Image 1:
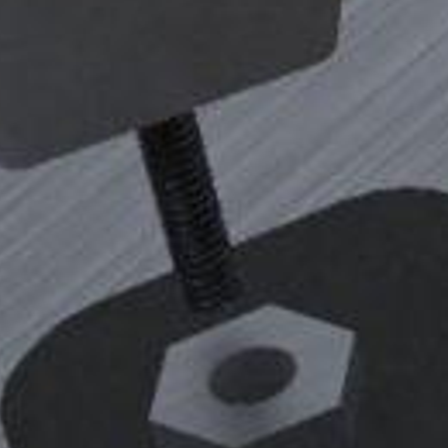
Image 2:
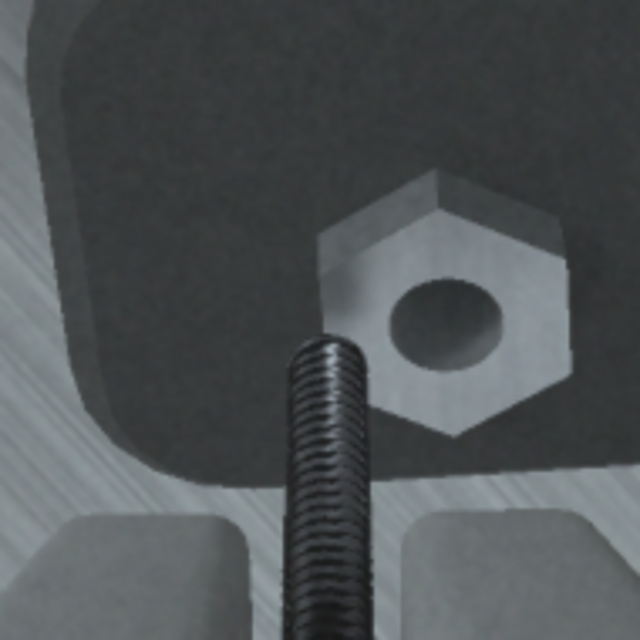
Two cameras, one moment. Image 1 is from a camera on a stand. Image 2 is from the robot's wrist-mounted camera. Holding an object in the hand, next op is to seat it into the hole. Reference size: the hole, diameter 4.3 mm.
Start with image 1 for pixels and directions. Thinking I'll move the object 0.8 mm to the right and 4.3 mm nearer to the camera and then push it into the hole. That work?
Yes. It's already straight, so go ahead.
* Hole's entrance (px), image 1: (252, 375)
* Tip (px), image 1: (213, 295)
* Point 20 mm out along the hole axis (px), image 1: (158, 35)
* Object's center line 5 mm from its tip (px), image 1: (190, 213)
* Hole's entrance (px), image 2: (446, 325)
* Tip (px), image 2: (327, 364)
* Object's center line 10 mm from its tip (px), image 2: (327, 559)
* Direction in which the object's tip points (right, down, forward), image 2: [0.00, -0.45, 0.90]
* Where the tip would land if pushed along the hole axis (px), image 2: (327, 331)
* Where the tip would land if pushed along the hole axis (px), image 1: (221, 326)
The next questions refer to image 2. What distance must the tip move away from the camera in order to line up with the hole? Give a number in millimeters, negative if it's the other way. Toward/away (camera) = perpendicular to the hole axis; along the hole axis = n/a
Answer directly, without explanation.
-0.1
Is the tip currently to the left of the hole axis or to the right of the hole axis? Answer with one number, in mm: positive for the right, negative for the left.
-4.4
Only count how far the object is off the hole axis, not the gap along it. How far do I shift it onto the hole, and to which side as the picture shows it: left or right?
4.4 mm to the right
